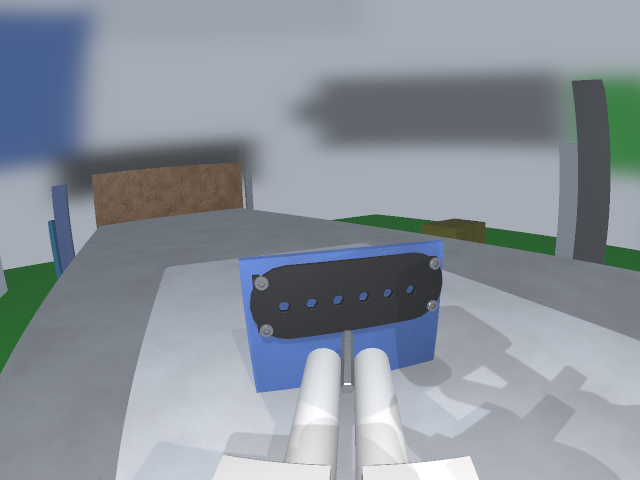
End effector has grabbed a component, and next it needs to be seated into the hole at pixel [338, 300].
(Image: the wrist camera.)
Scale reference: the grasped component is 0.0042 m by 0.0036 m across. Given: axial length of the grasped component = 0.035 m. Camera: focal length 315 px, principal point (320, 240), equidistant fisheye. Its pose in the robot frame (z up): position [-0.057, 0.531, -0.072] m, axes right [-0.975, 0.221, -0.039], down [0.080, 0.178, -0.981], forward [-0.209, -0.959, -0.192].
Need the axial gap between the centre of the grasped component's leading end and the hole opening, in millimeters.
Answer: 12.1

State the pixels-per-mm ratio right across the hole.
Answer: 2.3

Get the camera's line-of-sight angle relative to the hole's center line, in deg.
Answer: 27

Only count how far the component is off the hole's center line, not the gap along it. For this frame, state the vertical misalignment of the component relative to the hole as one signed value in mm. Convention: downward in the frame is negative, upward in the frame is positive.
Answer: -9.6 mm

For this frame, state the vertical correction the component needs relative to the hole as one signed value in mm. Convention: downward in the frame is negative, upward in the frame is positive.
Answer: +9.6 mm

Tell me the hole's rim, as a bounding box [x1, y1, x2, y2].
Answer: [333, 295, 344, 305]

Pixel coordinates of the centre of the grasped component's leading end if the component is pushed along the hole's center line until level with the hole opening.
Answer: (339, 321)

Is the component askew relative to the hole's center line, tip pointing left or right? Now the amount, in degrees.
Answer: 17° right

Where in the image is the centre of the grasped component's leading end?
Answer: (347, 334)

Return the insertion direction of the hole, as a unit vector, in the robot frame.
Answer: [0.00, -1.00, 0.00]

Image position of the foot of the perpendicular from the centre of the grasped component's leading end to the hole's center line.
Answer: (347, 312)

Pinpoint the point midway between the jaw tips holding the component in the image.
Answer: (347, 361)

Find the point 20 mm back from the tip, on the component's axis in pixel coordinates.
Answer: (347, 361)

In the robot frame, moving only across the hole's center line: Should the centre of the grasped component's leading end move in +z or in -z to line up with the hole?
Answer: +z

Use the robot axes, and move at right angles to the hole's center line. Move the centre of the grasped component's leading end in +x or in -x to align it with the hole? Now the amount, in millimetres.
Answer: 0.1 mm -x

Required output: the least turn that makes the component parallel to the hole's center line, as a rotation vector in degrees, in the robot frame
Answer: [0, 0, 17]
